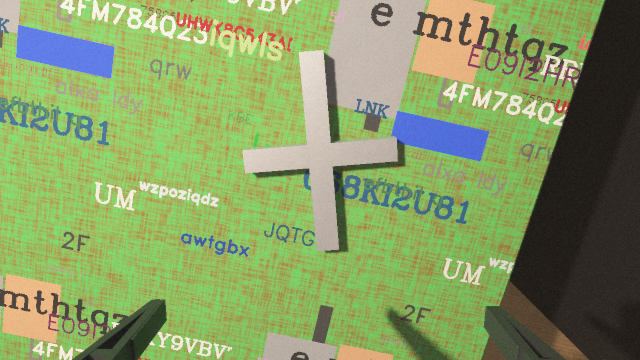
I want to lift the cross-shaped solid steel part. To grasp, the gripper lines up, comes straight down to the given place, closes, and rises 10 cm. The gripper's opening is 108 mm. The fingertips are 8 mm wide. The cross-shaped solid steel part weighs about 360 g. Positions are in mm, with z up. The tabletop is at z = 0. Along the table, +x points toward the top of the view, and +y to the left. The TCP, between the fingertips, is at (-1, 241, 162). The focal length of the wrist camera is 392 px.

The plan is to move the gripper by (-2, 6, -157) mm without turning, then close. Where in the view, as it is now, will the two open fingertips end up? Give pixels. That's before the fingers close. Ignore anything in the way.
(243, 200) and (391, 203)

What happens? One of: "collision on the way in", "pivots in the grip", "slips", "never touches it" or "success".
success

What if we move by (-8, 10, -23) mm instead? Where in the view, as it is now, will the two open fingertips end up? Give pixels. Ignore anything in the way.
(166, 299) and (435, 304)

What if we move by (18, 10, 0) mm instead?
(131, 260) and (457, 266)
